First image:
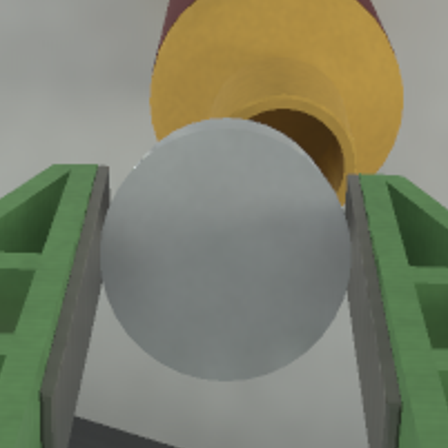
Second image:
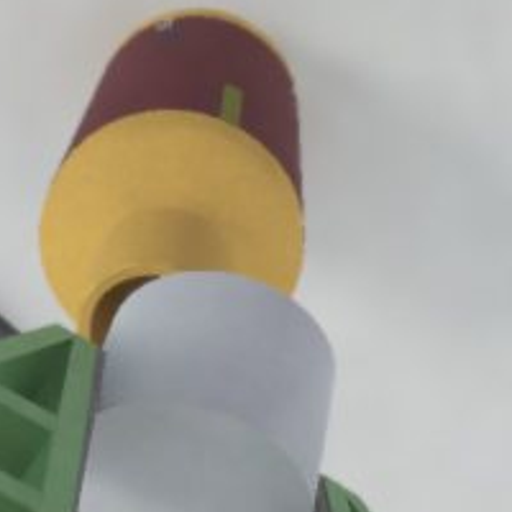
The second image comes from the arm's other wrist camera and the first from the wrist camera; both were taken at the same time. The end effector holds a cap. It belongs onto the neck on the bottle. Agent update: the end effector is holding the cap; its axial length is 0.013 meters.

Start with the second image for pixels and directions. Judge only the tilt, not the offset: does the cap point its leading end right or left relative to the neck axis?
right
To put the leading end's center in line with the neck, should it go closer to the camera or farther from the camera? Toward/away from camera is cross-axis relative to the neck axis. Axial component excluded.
farther
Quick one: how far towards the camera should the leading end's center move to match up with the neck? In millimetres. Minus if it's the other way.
-1.2
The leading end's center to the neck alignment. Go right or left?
left
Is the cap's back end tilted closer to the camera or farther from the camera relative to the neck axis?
farther
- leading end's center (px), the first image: [226, 225]
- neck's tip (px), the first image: [282, 166]
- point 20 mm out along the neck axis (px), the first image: [293, 279]
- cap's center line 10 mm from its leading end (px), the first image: [225, 246]
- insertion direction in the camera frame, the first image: [0.01, -0.24, 0.97]
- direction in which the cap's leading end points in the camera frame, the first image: [0.01, 0.05, 1.00]
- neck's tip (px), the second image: [153, 333]
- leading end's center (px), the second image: [222, 357]
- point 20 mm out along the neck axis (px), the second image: [123, 480]
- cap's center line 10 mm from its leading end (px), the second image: [194, 455]
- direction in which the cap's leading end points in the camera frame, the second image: [0.21, -0.60, 0.77]
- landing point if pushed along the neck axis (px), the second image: [224, 329]
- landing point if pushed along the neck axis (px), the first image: [227, 203]
